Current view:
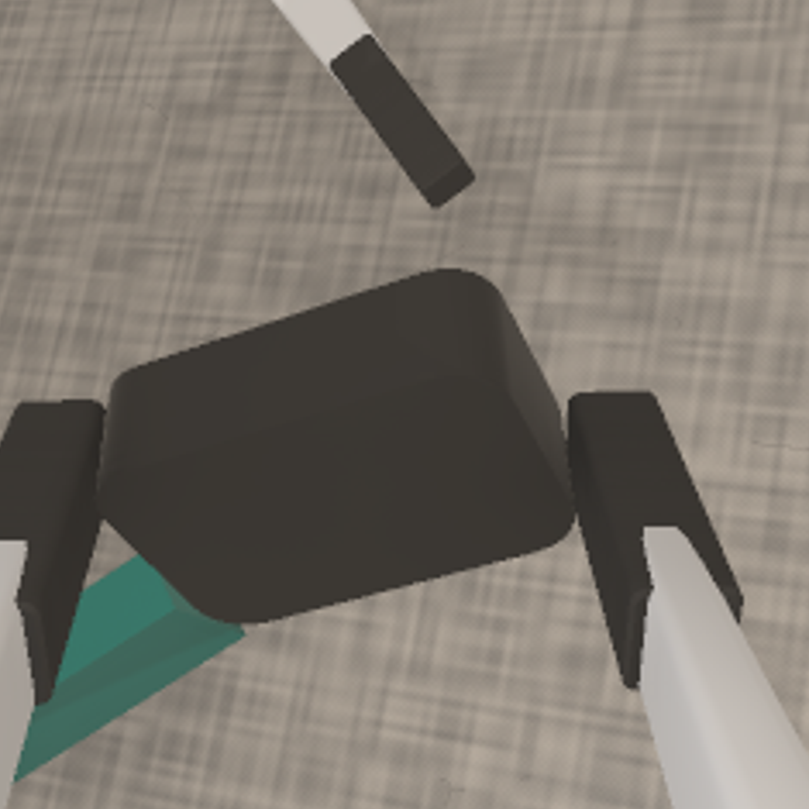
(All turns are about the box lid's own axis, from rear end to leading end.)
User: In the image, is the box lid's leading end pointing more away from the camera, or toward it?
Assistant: away
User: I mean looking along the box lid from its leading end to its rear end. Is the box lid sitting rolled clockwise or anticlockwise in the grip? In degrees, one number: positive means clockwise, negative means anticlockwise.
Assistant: 24
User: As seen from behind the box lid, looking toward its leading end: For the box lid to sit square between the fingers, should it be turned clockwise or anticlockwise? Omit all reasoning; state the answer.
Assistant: clockwise
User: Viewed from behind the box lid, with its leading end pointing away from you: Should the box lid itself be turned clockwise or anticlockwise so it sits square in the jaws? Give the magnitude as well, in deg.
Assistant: 24 deg clockwise
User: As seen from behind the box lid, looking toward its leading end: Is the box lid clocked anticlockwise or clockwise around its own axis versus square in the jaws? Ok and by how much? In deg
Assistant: 24 deg anticlockwise
